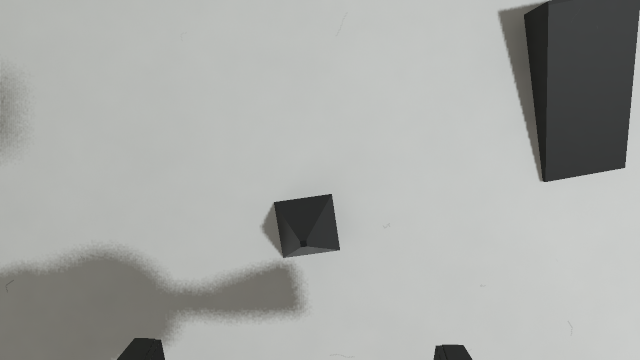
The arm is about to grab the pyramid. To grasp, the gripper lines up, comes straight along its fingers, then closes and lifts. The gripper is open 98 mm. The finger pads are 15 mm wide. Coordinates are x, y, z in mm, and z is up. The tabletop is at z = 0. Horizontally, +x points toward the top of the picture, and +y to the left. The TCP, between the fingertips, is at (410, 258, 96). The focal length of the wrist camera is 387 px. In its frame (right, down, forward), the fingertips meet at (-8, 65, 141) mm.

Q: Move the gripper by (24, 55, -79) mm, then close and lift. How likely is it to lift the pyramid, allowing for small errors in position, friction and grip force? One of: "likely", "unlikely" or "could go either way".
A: unlikely

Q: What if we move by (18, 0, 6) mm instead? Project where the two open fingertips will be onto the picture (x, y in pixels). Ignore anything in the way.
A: (155, 317) and (439, 322)

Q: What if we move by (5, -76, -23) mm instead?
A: (367, 314) and (603, 319)

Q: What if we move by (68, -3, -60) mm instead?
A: (214, 157) and (412, 159)
